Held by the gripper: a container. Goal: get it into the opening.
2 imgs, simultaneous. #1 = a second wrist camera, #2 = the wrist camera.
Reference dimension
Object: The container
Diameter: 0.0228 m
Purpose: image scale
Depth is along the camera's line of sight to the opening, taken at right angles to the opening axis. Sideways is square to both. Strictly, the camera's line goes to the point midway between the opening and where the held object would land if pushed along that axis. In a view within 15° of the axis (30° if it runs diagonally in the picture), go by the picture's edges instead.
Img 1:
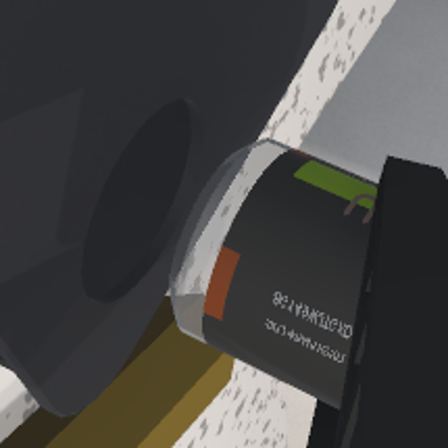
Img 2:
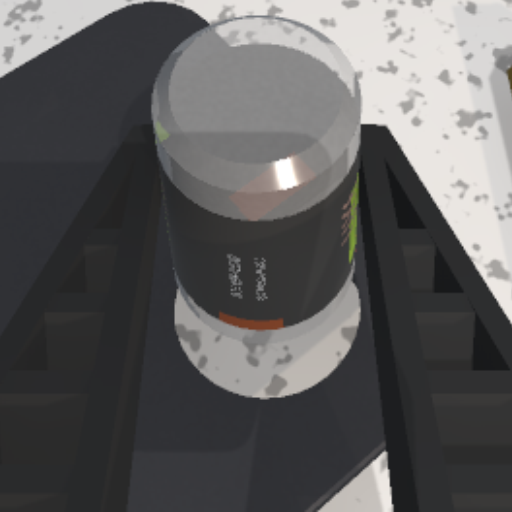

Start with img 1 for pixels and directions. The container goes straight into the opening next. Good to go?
Yes. It's lined up and straight, so push it straight in.
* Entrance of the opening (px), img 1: (146, 200)
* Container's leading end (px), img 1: (215, 227)
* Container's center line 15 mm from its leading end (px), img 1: (333, 281)
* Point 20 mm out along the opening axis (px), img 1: (300, 269)
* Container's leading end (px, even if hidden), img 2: (264, 261)
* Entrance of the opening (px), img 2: (266, 301)
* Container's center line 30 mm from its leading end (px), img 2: (257, 120)
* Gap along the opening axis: 9 mm
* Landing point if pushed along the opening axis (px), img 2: (266, 296)
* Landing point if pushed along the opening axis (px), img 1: (149, 197)
